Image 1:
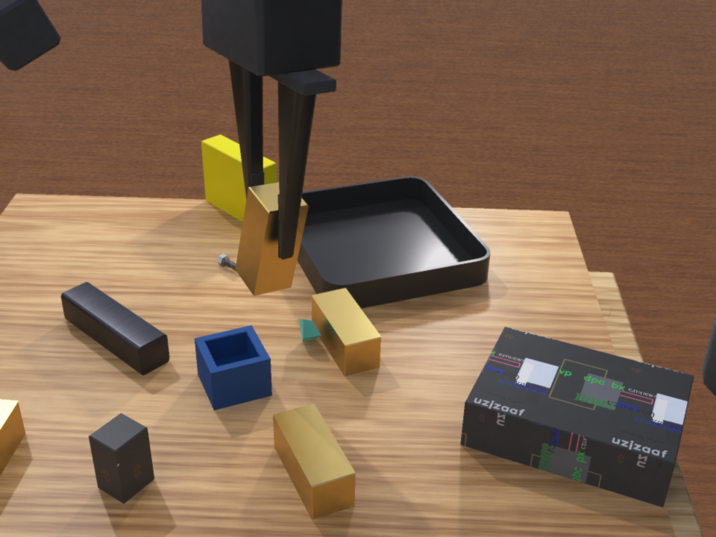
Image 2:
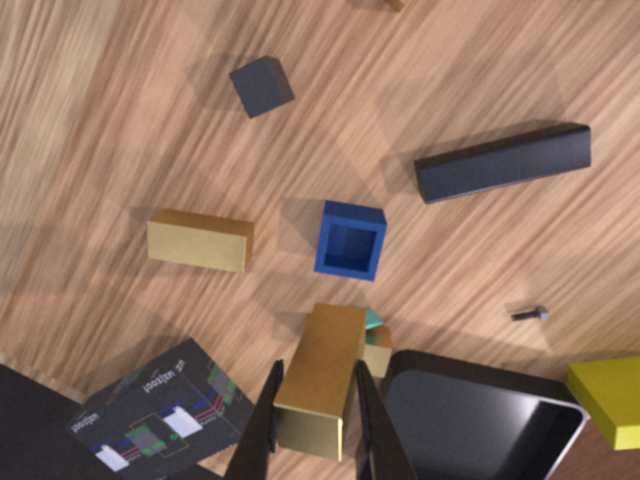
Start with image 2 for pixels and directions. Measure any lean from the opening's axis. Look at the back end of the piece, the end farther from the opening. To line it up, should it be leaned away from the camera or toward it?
Toward it
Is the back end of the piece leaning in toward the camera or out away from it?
away
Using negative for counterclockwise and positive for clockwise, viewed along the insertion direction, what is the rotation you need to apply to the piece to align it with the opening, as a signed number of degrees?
+9°
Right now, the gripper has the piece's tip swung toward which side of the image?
Right
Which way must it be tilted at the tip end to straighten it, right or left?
left
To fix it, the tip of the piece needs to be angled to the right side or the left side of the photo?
It needs to be angled to the left side.
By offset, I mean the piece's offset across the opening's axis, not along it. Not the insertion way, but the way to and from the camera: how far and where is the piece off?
20.5 mm too far from the camera
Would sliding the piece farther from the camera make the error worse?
Yes
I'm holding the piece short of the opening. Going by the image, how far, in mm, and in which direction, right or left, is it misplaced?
4.0 mm, left
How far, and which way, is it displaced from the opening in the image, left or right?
4.0 mm left
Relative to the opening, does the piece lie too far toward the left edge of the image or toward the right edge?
It lies too far toward the left edge.
